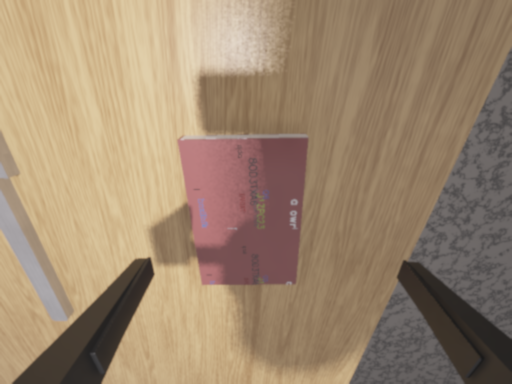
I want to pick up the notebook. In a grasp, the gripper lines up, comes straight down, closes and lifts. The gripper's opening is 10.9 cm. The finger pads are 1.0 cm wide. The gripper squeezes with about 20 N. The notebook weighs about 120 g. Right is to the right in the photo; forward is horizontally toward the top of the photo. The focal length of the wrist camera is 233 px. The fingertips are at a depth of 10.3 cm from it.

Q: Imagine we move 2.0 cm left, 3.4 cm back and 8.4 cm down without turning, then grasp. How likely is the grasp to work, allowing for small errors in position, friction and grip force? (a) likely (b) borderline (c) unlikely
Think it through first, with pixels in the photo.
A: Open fingertips: (177, 222) and (308, 224)
Their height above the table: 0.7 cm
Way in: clear.
The fingers overlap it by 0.5 cm from their tips.
Width at the pads: 8.8 cm
Once gripped, the pads press on it head-on.
Weight: about 120 g
Center of mass: (246, 219), 0.3 cm horizontally from the middle of where it's gripped
The pads can hold that.
Answer: a

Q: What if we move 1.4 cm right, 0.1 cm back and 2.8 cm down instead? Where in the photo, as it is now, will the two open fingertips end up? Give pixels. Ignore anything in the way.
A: (199, 228) and (396, 231)
